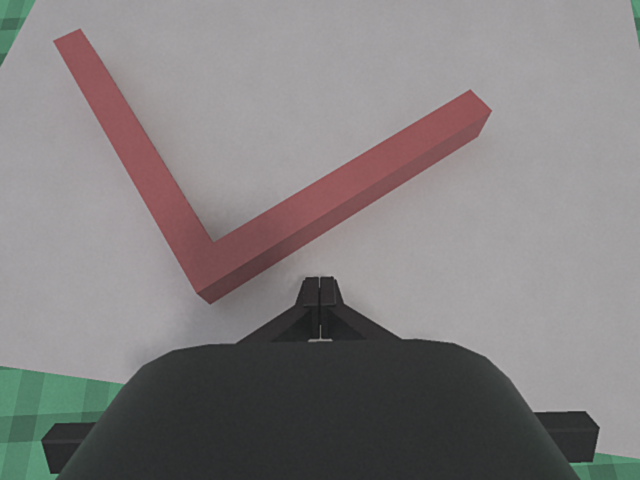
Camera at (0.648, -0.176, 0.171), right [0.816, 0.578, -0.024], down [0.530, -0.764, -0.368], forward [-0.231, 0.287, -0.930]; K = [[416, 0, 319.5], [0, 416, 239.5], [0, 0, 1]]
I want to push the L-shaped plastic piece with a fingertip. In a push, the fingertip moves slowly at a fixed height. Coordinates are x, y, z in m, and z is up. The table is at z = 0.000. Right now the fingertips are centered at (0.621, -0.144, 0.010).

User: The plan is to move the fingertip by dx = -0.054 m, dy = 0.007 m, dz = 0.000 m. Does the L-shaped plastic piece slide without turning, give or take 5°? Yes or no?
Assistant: No
